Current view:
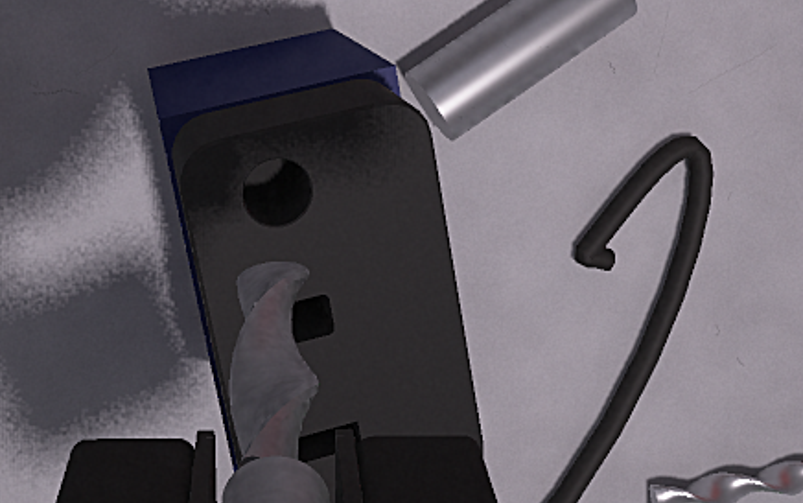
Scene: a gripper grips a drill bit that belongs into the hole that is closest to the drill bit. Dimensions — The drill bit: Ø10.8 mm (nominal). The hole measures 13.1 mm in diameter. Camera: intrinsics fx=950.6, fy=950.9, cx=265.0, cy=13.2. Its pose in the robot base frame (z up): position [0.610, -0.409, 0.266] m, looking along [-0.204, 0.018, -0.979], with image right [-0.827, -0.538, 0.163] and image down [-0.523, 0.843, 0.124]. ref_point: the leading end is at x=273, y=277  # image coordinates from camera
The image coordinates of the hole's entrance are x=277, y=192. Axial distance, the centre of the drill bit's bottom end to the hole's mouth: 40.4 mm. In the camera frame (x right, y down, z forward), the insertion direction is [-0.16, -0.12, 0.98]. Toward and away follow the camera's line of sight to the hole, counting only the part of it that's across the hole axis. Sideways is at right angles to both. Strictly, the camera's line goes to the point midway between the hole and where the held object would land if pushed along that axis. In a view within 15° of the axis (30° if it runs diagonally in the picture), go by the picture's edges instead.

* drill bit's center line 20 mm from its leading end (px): x=274, y=354
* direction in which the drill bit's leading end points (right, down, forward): [0.00, -0.22, 0.98]
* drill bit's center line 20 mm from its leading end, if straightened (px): x=300, y=339
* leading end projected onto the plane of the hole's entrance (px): x=236, y=192
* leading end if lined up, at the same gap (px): x=325, y=277
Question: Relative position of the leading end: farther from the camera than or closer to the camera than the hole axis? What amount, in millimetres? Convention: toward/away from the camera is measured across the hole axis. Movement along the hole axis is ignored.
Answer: 3.9 mm closer
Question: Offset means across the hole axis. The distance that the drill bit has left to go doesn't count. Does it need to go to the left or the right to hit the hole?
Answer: right
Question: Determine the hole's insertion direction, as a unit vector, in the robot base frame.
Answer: [0.00, 0.00, -1.00]
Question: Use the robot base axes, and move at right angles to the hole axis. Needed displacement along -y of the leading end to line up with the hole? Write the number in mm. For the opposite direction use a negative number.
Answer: 3.8
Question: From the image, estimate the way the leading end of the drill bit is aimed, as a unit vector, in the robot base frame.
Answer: [-0.09, -0.17, -0.98]
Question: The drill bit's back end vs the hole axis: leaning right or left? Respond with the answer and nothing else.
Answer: left
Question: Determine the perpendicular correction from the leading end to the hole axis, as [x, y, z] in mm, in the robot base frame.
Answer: [-6.9, -3.8, 0.0]
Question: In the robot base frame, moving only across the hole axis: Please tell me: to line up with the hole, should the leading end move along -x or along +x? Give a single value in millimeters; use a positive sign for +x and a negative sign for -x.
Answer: -6.9
